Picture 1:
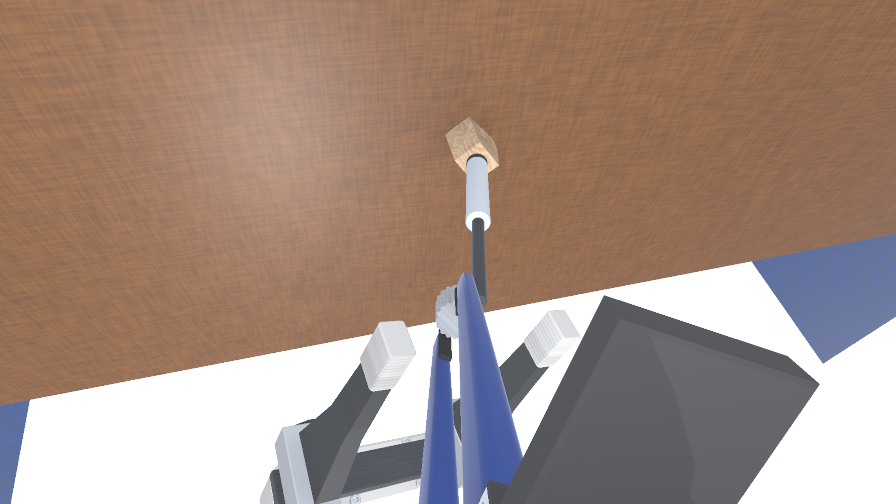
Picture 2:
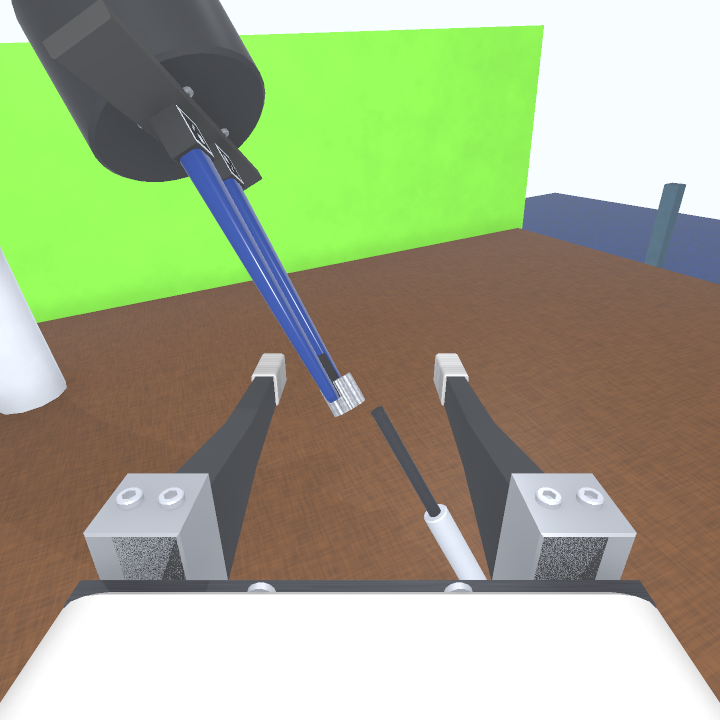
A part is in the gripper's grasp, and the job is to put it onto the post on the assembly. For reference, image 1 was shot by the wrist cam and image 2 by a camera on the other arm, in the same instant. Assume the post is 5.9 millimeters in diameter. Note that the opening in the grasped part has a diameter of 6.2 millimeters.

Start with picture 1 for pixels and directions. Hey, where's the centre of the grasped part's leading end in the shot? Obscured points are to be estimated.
(456, 303)

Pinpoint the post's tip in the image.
(479, 301)

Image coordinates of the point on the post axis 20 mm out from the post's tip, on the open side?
(480, 337)

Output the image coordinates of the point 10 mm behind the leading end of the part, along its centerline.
(456, 315)

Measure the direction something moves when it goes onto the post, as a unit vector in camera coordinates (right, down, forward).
[0.04, -0.56, 0.83]

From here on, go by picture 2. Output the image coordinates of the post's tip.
(376, 410)

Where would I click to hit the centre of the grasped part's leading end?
(350, 408)

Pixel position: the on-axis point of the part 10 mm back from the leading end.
(338, 387)

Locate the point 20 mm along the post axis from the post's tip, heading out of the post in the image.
(354, 370)

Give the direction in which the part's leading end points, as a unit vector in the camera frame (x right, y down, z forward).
[0.49, 0.87, 0.01]

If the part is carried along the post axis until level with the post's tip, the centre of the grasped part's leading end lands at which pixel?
(356, 419)

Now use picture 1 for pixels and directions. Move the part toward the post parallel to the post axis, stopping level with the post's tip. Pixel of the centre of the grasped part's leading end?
(456, 293)

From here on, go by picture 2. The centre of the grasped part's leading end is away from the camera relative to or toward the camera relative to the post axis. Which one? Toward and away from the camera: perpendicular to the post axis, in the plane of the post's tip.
away

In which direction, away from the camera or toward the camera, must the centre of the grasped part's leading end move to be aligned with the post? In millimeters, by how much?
toward, 2.2 mm

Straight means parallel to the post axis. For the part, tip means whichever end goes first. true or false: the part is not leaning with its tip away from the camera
true

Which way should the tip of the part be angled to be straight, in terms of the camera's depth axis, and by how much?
Away from the camera, 14°
